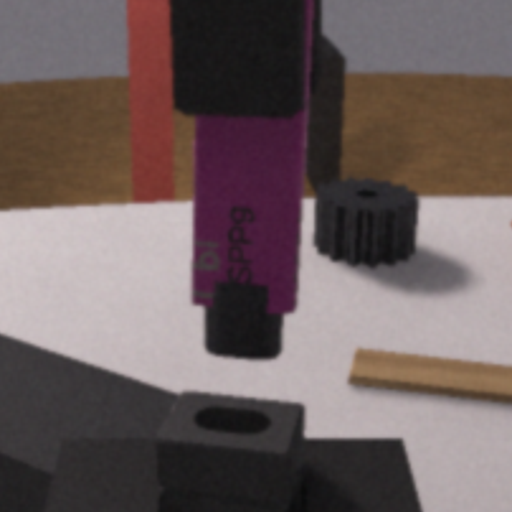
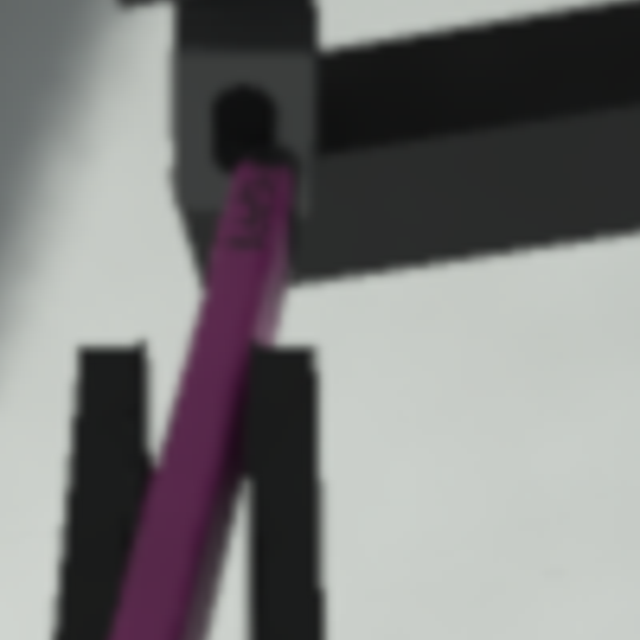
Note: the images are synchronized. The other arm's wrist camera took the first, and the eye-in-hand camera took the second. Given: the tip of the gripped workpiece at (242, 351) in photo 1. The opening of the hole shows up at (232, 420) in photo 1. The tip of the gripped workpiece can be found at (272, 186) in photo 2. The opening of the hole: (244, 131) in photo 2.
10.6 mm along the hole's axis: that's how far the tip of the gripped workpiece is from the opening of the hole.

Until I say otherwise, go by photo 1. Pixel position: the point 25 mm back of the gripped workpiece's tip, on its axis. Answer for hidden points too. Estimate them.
(251, 125)
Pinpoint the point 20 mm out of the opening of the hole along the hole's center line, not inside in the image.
(230, 263)
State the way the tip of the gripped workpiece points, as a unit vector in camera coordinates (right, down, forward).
[-0.04, 0.91, 0.42]
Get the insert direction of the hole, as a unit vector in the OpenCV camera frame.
[0.00, 0.84, 0.54]
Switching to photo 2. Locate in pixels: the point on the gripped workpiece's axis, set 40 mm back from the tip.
(190, 521)
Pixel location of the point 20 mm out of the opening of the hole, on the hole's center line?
(241, 276)
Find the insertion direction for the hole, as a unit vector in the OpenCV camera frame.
[0.01, -0.60, 0.80]
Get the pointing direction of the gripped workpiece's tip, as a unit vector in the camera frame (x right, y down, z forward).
[0.14, -0.58, 0.80]
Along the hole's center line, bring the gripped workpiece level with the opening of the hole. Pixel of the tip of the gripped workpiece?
(273, 113)
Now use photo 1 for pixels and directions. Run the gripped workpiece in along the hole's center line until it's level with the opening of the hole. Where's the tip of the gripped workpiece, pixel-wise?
(243, 432)
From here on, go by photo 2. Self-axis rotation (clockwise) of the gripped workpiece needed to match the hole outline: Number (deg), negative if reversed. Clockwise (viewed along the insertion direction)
1
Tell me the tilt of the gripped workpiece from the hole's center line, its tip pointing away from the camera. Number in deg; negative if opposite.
1
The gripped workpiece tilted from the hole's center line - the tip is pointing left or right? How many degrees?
Right, 8 degrees
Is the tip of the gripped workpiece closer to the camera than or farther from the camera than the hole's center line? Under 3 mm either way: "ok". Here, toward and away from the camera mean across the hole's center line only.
ok
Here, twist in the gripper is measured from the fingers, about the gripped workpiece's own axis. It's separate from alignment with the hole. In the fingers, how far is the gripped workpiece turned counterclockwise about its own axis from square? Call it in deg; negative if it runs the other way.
0
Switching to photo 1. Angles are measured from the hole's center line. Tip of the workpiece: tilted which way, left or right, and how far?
2° to the left
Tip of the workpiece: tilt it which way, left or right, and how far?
2° to the right
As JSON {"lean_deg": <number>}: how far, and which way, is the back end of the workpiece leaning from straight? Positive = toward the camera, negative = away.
{"lean_deg": -7}
